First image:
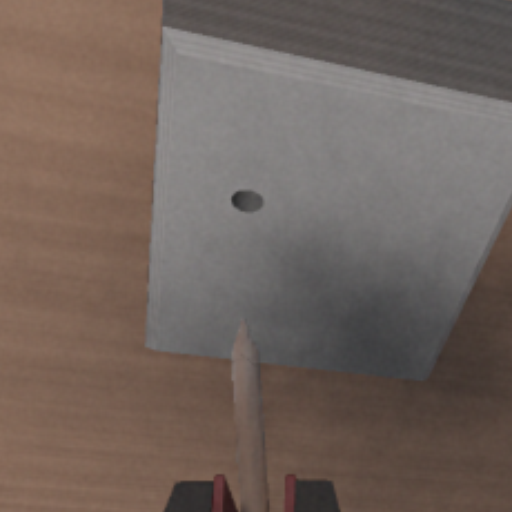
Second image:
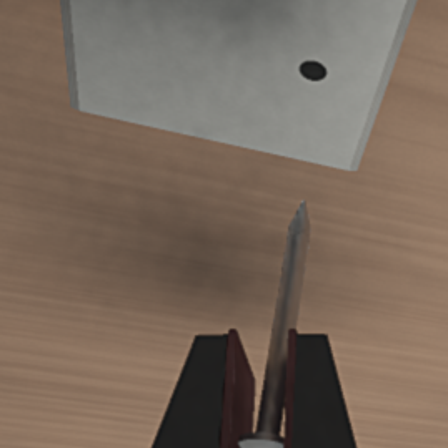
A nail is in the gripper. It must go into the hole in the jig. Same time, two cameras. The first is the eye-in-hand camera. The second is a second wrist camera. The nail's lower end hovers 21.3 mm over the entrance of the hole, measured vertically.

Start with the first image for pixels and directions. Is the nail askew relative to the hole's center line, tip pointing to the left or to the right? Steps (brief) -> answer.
Tip at (243, 320)
20 mm back along its center line: (252, 466)
If it were straight, that would be at (243, 466)
The difference has a component of 9.0 px to the right
At about 9.03 px/mm, that's 9.0 / 9.03 = 1.0 mm
Its rear end leans asin(1.0 / 20) = 3° that way, so its tip points to the left
Answer: Left
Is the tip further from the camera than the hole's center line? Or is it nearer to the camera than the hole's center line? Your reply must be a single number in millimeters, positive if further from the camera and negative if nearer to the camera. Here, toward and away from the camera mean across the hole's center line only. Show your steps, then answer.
The first image: tip at (243, 320), hole at (247, 201)
The second image: tip at (304, 201), hole at (313, 70)
Let g be the gap along the axis, d the offset away from the first image's camera, and s the offset to the right in the first image
s ≈ -0.5 mm
In the first image it looks 13.6 mm out along the axis: 0.75 g + 0.67 d = 13.6
In the second image it looks 17.8 mm out along the axis: 0.72 g - 0.69 d + 0.01 s = 17.8
Solving: g = 21.3 mm, d = -3.6 mm
Answer: -3.6
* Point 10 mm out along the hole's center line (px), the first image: (247, 262)
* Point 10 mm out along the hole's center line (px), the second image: (308, 123)
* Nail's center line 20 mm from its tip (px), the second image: (285, 320)
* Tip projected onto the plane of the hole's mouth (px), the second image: (314, 87)
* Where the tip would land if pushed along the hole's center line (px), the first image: (243, 182)
